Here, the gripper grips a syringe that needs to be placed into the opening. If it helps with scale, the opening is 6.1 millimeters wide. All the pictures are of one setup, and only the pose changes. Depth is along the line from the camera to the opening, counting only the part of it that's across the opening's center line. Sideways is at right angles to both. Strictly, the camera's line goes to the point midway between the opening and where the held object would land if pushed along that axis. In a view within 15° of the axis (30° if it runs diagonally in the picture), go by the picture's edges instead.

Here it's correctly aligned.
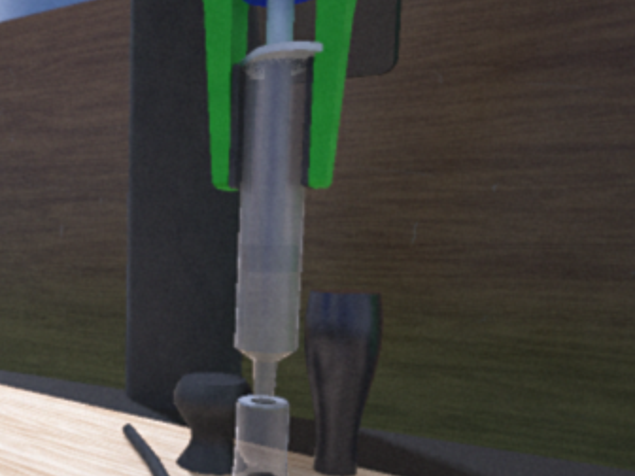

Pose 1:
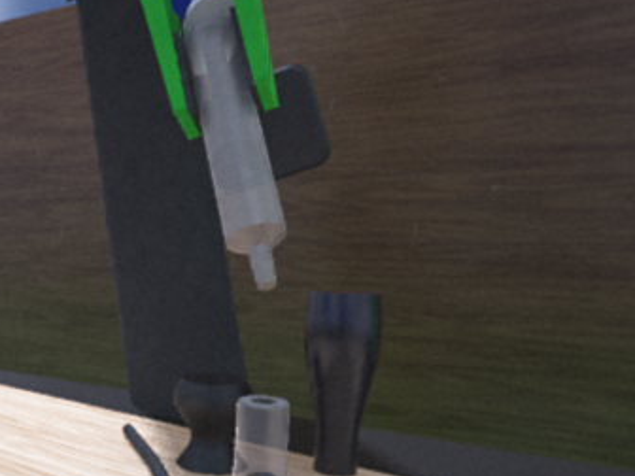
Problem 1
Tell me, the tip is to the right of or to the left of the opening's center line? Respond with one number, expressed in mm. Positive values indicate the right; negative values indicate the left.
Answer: -0.3
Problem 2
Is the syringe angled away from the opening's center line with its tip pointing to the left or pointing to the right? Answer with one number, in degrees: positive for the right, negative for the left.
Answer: 13
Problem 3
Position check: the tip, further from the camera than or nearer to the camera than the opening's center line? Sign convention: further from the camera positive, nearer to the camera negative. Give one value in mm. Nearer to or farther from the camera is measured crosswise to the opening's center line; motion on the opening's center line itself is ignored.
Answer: -2.3

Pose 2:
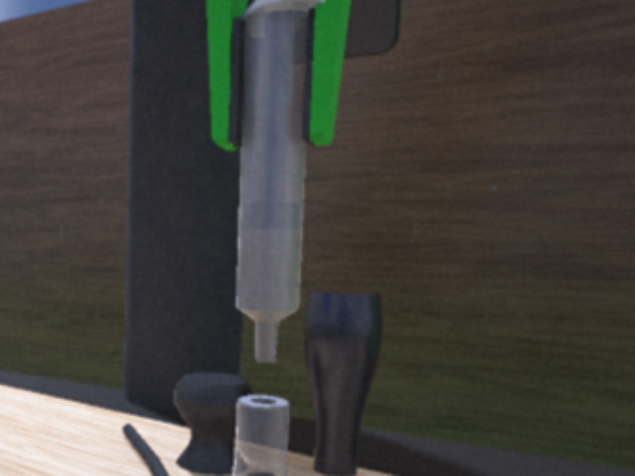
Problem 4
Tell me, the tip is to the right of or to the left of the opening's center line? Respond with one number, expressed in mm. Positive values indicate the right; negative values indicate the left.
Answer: 0.0
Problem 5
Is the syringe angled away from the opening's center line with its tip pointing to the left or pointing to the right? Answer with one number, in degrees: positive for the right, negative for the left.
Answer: 0
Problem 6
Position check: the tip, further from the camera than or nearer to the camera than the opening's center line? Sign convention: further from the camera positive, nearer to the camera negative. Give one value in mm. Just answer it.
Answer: -0.3

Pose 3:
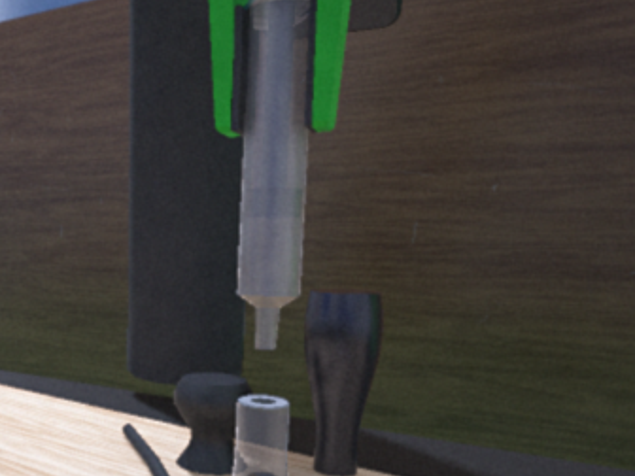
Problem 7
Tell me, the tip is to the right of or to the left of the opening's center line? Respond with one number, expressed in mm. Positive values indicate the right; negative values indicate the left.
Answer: 0.0
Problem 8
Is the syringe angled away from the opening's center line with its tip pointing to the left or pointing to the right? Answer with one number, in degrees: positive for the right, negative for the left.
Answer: 0
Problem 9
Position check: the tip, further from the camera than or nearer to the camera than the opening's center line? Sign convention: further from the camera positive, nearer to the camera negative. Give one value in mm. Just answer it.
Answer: 0.0

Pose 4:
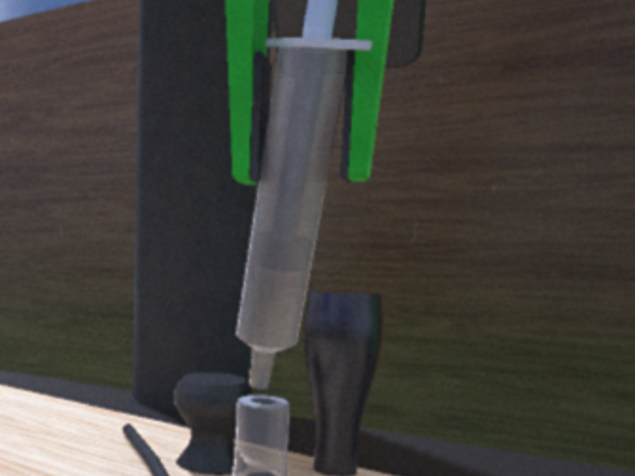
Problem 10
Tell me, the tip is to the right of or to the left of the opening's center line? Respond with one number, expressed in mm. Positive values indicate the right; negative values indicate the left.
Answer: -1.3
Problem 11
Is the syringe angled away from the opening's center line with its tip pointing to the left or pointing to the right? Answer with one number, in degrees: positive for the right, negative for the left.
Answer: -6
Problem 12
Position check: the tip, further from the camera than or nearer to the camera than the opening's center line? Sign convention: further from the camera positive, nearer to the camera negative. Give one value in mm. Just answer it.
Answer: 4.6

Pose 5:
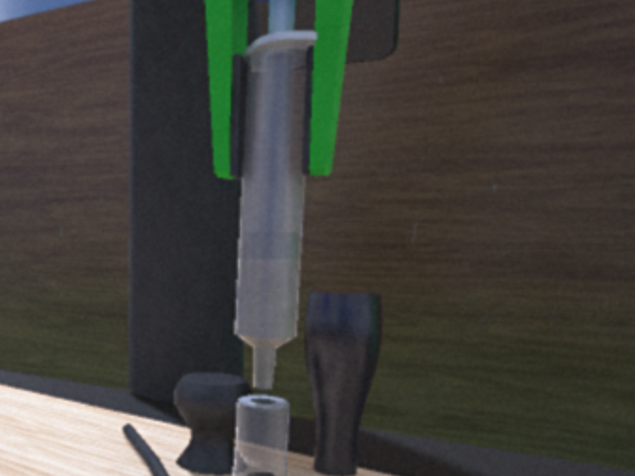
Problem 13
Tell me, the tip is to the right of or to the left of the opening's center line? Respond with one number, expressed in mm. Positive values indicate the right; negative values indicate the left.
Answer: -0.3
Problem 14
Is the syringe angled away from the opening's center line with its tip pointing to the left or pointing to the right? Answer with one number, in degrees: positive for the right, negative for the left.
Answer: 0
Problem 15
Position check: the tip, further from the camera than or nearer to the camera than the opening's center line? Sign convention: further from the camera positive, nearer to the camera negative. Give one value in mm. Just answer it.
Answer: 2.0

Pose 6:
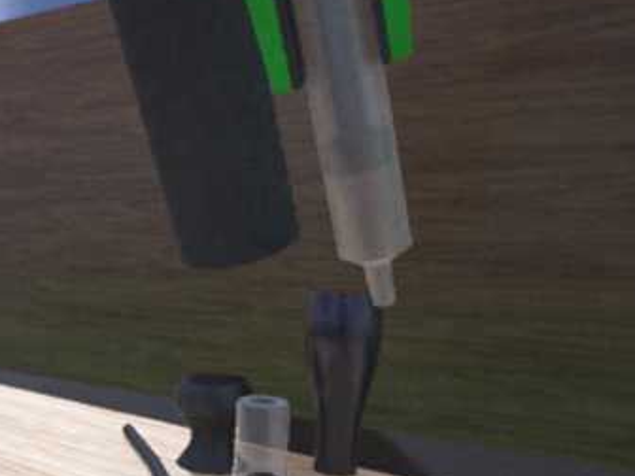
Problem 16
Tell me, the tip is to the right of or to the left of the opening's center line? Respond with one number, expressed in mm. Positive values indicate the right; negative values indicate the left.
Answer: 24.6
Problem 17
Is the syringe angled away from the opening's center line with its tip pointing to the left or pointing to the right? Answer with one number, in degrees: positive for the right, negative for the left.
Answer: 13
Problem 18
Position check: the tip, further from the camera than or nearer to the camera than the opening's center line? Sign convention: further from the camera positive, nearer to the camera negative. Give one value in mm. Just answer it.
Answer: -3.5

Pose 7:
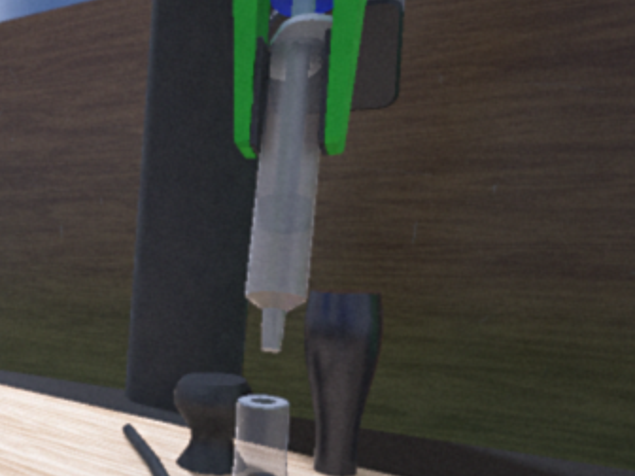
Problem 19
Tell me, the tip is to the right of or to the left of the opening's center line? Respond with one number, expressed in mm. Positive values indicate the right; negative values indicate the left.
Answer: 1.1
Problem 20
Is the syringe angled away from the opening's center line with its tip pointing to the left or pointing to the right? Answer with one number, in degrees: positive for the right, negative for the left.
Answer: -3
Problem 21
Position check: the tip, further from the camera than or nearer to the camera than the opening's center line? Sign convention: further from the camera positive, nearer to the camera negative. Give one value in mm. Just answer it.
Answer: 1.1
